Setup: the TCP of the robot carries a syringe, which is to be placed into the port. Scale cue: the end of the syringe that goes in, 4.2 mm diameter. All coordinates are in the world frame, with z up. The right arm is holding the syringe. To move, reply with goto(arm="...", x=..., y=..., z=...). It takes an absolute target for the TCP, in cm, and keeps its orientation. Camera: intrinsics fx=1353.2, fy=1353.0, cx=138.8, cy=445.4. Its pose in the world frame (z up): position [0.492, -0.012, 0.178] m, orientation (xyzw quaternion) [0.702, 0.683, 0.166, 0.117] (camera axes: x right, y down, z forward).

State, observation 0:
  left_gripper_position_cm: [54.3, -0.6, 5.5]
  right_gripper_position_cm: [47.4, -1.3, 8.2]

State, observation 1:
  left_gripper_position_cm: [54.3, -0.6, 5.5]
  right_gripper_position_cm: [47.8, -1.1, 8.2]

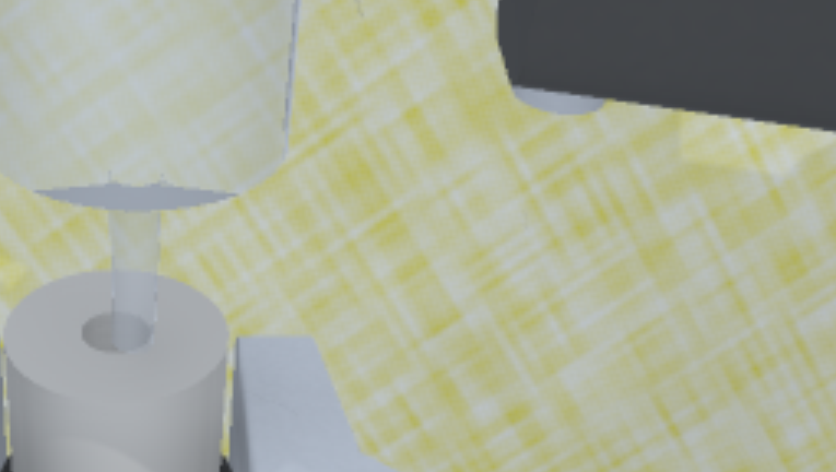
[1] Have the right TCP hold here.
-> goto(arm="right", x=47.8, y=-1.1, z=8.2)

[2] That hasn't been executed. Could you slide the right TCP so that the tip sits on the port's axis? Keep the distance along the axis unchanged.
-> goto(arm="right", x=47.7, y=-1.2, z=8.0)
